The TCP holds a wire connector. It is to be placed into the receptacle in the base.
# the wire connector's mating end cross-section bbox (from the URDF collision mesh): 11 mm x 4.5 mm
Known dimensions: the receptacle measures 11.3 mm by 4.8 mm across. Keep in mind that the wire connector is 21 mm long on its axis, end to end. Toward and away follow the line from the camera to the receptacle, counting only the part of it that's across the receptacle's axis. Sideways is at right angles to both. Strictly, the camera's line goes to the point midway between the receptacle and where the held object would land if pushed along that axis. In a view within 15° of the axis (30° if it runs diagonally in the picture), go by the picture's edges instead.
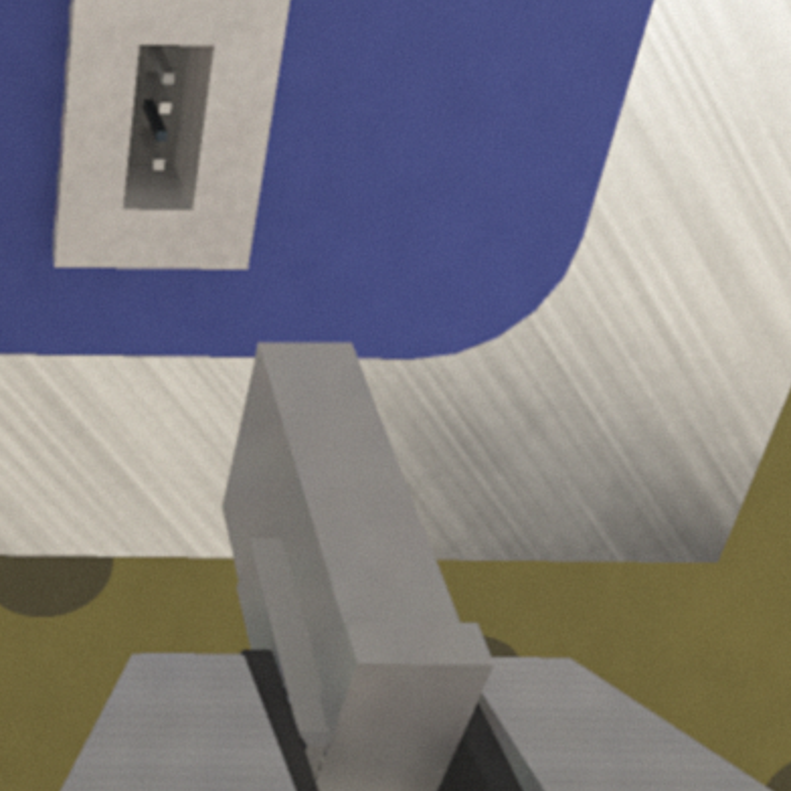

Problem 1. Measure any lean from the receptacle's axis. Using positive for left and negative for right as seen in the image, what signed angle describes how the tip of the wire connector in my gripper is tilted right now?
-4°
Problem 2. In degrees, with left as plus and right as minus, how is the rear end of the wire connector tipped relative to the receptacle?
+4°
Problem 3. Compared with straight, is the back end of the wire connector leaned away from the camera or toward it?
Away from the camera
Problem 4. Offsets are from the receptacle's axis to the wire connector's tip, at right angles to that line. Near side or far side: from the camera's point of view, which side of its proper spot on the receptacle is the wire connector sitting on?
Far side
